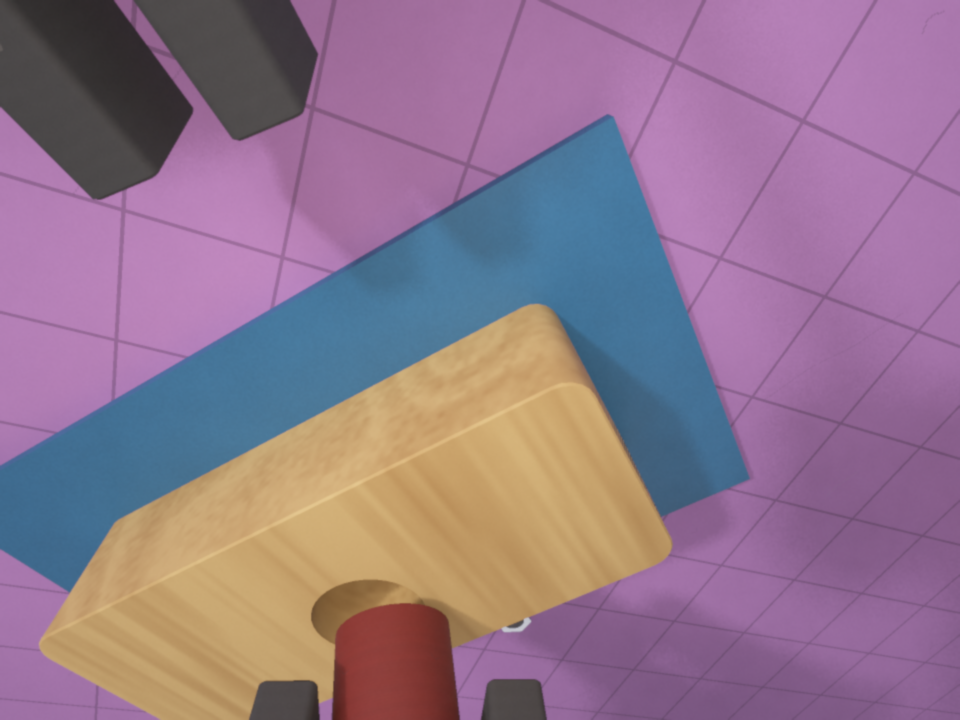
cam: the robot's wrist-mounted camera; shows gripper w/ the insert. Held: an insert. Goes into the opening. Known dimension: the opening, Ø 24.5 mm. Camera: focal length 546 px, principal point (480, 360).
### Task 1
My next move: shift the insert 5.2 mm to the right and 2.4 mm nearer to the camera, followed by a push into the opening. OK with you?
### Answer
No. That move goes the wrong way. Swing the insert's tail end 5 degrees to the left and 7 degrees nearer to the camera, pivoting on its leading end. Move the insert 5.2 mm to the left and 2.4 mm nearer to the camera. Then guide it straight in.
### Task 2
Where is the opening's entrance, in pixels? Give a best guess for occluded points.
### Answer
(369, 617)
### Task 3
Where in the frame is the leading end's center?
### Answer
(393, 632)
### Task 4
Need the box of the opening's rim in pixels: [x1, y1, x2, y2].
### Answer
[310, 579, 426, 650]
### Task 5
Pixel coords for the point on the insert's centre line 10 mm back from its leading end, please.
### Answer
(395, 682)
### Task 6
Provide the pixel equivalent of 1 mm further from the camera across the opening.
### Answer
2.9
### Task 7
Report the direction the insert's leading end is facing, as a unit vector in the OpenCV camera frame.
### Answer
[-0.16, -0.62, 0.77]
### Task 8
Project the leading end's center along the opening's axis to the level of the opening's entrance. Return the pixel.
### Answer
(393, 623)
